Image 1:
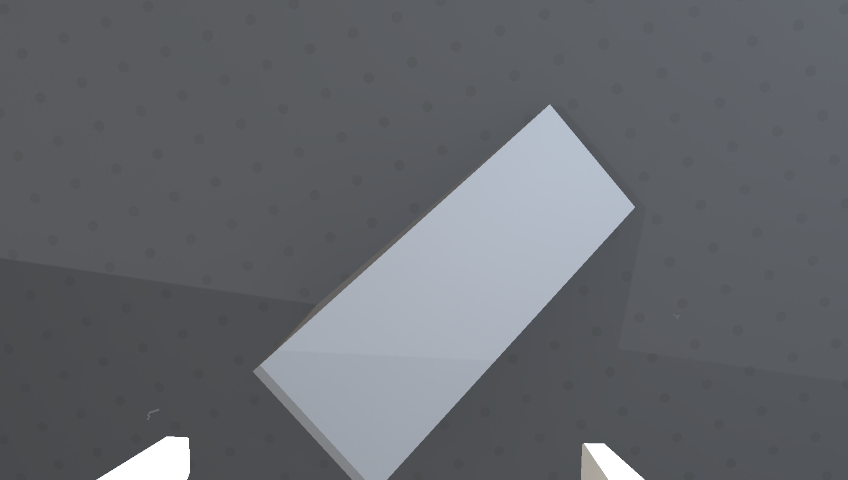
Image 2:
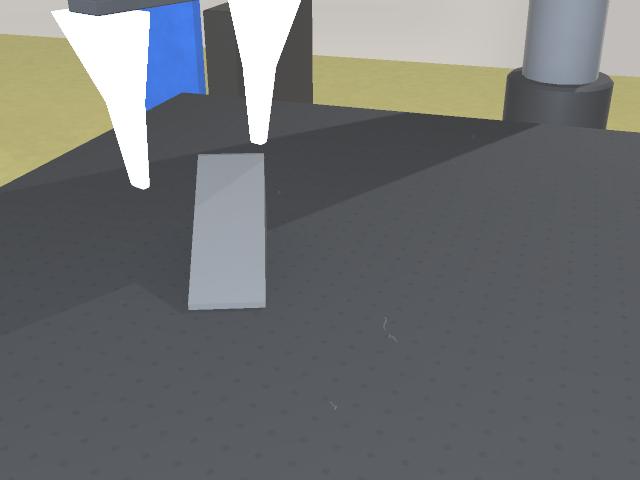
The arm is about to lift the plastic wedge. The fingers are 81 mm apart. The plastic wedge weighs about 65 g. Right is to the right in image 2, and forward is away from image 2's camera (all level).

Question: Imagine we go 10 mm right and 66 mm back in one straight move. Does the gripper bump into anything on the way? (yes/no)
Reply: yes
